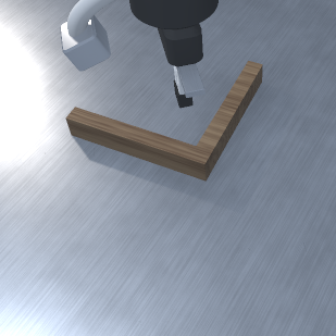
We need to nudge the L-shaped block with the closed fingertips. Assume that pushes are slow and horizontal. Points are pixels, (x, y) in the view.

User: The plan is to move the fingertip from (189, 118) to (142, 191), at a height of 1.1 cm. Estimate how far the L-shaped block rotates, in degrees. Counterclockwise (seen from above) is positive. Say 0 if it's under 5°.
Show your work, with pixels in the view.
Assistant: In the view, it goes mostly down.
The center of mass is at (183, 127).
The push's line passes through the center of mass.
Pushing down, through the center of mass, slides it with almost no turn.
Answer: 0
